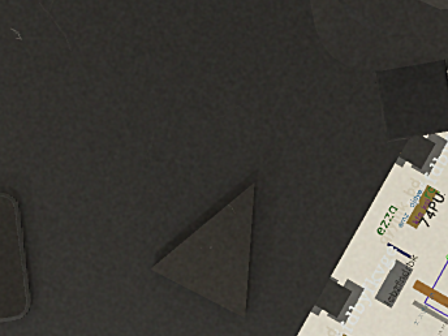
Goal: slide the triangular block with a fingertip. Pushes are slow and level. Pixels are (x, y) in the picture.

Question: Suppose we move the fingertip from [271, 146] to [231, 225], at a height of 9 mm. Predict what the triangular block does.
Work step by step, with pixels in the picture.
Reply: In the picture, it goes mostly down.
The center of mass is at [216, 256].
The push's line passes through the center of mass.
Pushing down, through the center of mass, slides it with almost no turn.
Answer: It slides along with almost no turn.
